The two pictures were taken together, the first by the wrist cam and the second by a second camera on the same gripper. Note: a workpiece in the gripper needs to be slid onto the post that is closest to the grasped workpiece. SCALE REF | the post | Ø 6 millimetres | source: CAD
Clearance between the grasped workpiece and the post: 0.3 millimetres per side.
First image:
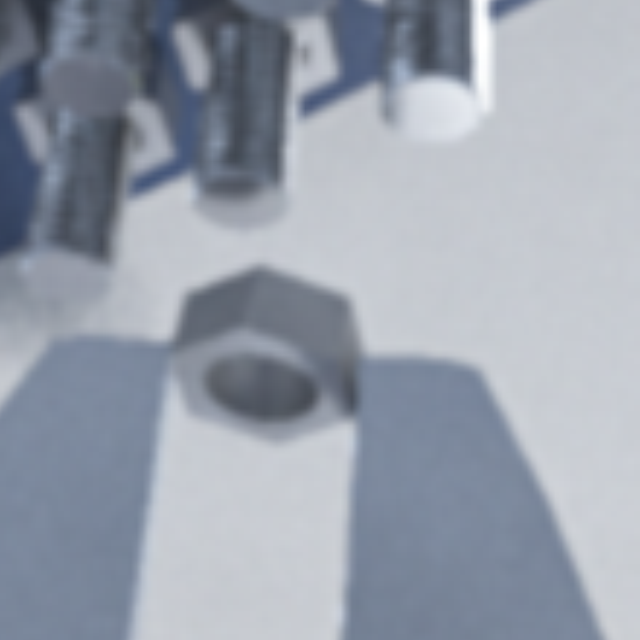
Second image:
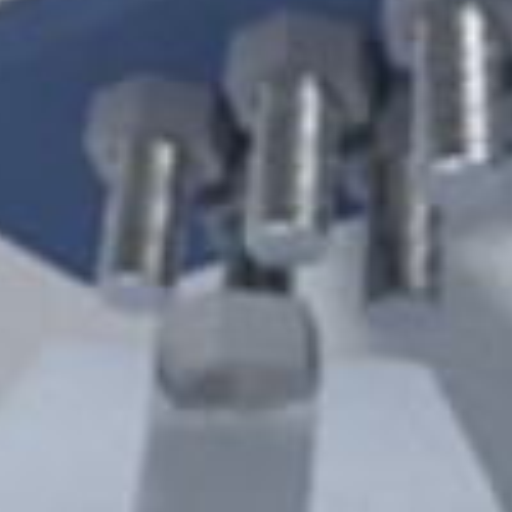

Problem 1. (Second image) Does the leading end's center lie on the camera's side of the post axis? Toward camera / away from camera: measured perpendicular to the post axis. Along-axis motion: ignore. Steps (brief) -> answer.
The second image: leading end at (237, 318), post at (287, 249)
The first image: leading end at (276, 321), post at (238, 203)
Let g be the gap along the axis, d the offset away from the second image's camera, and s the offset to the right in the second image
s ≈ -2.9 mm
In the second image it looks 4.9 mm out along the axis: 0.87 g + 0.49 d + 0.01 s = 4.9
In the first image it looks 6.8 mm out along the axis: 0.79 g - 0.62 d + 0.02 s = 6.8
Solving: g = 6.9 mm, d = -2.2 mm
Answer: Yes
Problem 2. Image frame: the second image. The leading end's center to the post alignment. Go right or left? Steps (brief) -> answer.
Leading end at (237, 318), post at (287, 249)
Gap along the axis ≈ 6.9 mm
Pushed straight on, it lands at (246, 230)
Its miss has a component of 42.5 px left
Scale that way ≈ 14.89 px/mm
Offset = 42.5 / 14.89 = 2.9 mm
Answer: Right
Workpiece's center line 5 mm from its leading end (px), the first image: (260, 387)
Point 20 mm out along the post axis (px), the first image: (204, 486)
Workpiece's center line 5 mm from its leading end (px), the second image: (239, 386)
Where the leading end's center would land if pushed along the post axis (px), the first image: (285, 230)
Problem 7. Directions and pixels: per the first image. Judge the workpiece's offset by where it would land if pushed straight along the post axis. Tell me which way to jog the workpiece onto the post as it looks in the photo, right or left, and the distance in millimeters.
Left, 2.9 millimeters
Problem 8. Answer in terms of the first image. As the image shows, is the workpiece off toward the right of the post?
Yes
